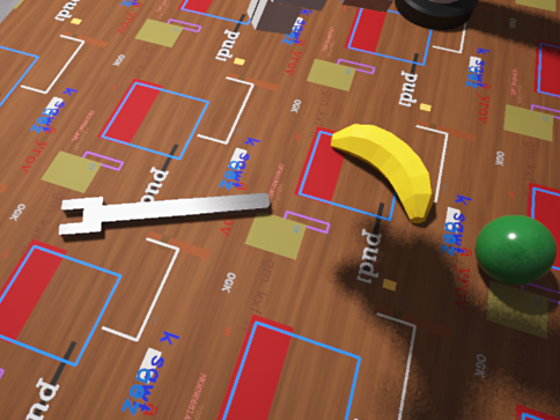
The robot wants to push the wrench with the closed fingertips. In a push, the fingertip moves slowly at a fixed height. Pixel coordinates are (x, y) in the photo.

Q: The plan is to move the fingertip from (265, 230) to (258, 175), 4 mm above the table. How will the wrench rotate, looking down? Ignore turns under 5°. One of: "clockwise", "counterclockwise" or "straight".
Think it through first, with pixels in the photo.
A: In the photo, it goes mostly up.
The center of mass is at (157, 211).
The push's line passes right of the center of mass.
Pushing up, right of the center of mass, turns it counterclockwise.
Answer: counterclockwise
